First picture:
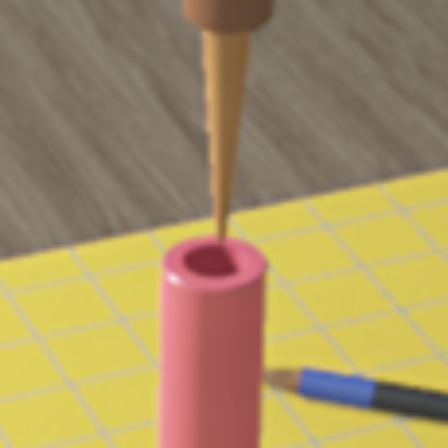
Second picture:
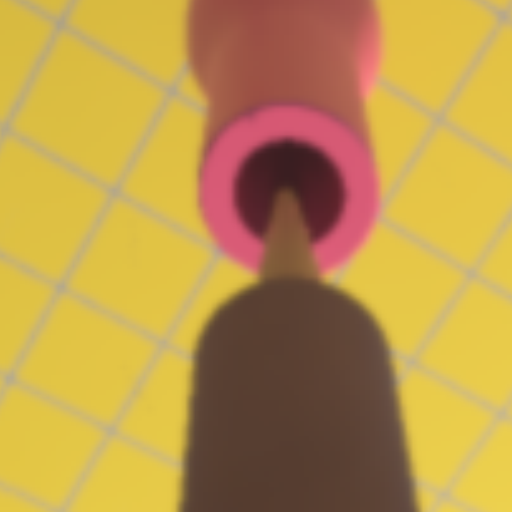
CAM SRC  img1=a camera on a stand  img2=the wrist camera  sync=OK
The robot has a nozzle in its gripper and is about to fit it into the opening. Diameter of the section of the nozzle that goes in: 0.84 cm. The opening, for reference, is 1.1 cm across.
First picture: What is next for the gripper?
Shift the nozzle 1 mm left. Then guide it straight in.
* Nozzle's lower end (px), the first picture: [221, 239]
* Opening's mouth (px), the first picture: [214, 260]
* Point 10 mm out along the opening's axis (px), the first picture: [216, 208]
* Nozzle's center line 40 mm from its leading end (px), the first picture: [228, 26]
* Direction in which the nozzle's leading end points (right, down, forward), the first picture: [-0.06, 0.91, 0.42]
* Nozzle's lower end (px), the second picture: [285, 198]
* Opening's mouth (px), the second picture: [289, 194]
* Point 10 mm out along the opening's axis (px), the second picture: [290, 227]
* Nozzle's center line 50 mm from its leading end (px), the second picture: [295, 414]
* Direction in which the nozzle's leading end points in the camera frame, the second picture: [-0.13, -0.50, 0.86]
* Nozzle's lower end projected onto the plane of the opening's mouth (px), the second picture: [285, 185]
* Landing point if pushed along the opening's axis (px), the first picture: [220, 261]
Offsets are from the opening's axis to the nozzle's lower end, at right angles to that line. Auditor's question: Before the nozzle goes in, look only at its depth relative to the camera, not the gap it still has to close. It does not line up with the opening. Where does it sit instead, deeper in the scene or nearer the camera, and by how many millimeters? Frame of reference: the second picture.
Nearer the camera, 1 mm
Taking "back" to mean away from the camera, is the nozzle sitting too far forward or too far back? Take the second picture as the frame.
too far forward
